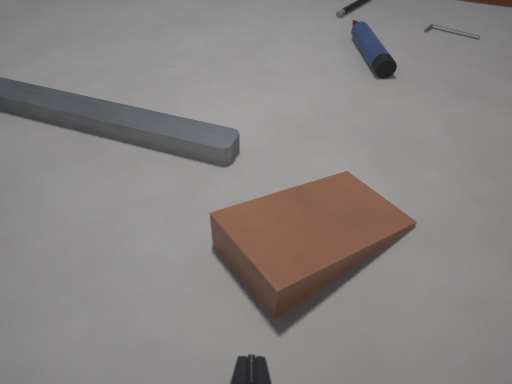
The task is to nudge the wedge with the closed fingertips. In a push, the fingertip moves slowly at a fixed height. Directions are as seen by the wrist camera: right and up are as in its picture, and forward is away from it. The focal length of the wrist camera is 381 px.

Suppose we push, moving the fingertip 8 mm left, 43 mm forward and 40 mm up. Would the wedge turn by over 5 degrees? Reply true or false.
true

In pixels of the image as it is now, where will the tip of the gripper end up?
[236, 245]

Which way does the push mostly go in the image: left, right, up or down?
up
